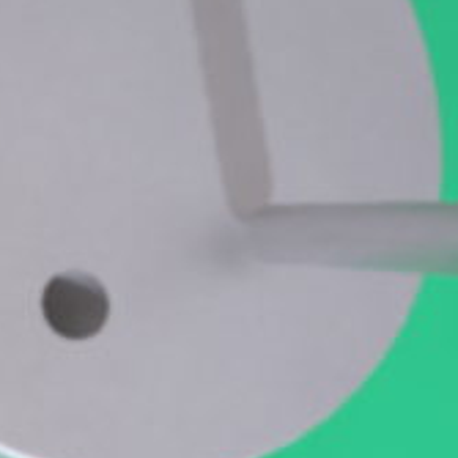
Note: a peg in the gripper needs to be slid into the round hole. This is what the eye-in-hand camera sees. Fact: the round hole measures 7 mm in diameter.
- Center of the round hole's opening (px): (76, 304)
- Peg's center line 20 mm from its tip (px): (359, 236)
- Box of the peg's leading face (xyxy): [250, 212, 289, 255]
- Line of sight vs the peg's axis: 25°
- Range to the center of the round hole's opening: 14.3 cm
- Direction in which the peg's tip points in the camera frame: [-0.57, -0.01, 0.82]
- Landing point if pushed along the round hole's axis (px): (252, 239)
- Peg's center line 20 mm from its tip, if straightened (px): (387, 198)

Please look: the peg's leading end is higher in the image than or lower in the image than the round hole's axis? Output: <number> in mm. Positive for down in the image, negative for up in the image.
-1.3

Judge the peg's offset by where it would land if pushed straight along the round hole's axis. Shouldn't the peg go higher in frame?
No

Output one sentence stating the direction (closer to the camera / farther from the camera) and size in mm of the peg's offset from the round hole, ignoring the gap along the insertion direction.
The peg is 22.0 mm farther from the camera.

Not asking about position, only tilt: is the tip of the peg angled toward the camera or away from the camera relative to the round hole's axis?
Away

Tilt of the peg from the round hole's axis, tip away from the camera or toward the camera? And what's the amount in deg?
Away, 12°

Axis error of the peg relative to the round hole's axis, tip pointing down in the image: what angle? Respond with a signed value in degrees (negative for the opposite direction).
-8

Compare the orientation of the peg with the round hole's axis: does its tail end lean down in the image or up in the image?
Down
